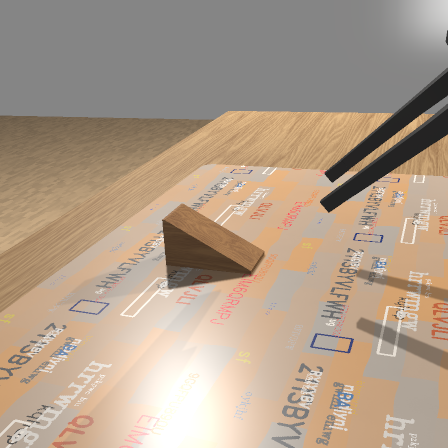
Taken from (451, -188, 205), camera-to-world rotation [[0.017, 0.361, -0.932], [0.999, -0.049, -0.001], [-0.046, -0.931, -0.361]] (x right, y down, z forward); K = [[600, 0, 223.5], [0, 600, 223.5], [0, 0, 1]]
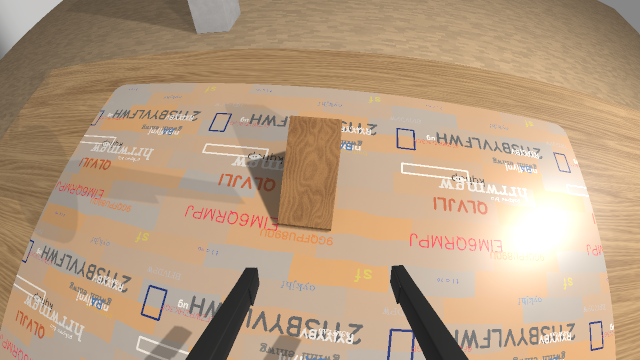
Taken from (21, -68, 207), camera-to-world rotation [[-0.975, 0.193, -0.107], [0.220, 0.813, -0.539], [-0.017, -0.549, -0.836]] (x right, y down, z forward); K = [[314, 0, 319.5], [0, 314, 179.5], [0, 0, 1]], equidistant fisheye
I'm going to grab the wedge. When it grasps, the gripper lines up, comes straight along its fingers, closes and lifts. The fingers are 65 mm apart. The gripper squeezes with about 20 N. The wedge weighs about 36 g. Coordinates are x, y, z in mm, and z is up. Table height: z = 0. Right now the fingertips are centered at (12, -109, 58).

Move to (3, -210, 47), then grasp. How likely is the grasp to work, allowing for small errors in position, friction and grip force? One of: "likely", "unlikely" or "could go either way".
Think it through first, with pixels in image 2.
Open fingertips: (257, 134) and (352, 132)
Their height above the table: 47 mm
Way in: clear.
Between the pads: nothing. They close 14 mm short of it.
Answer: unlikely

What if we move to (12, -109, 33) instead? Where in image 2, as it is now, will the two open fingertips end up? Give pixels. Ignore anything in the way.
(267, 287) and (382, 286)

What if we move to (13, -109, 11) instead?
(272, 295) and (376, 294)

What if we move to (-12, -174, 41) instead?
(288, 178) and (389, 176)

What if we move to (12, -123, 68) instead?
(250, 241) and (385, 239)

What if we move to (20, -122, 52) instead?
(243, 257) and (367, 256)

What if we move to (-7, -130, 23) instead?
(294, 252) and (398, 250)

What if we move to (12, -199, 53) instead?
(243, 143) and (343, 141)
